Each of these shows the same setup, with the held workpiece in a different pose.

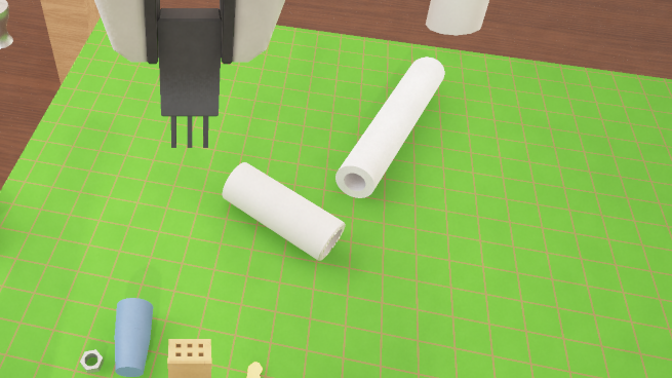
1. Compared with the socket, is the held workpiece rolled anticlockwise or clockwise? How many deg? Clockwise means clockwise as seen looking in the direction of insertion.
0°
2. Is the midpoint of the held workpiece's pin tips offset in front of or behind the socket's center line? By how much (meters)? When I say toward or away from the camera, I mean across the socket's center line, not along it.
0.0000 m

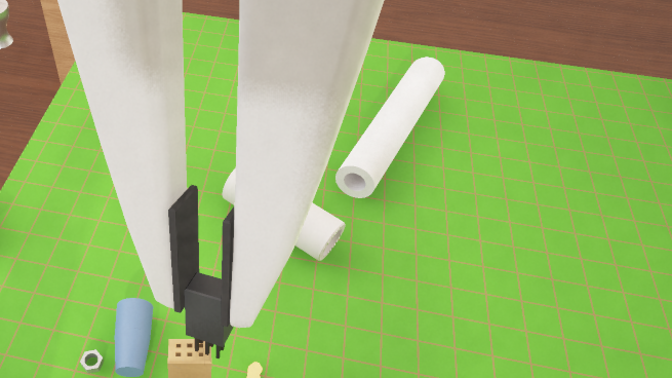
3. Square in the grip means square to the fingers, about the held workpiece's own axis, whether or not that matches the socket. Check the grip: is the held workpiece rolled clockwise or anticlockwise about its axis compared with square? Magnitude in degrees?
0°
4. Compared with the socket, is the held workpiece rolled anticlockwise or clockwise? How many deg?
clockwise, 24°
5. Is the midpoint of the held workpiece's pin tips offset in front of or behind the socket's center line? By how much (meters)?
in front, 0.0003 m
